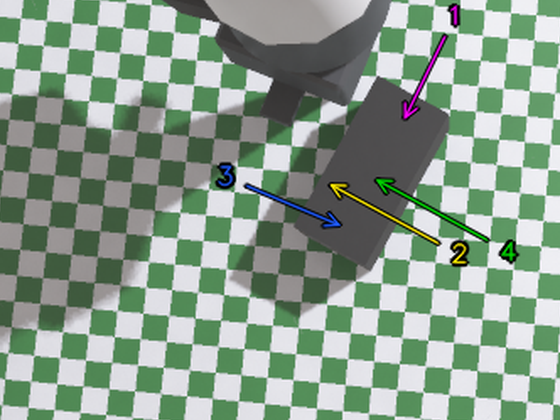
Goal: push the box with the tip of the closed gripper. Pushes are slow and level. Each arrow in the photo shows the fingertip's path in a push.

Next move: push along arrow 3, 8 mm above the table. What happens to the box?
It slides, and turns counterclockwise by about 20° (seen from above).
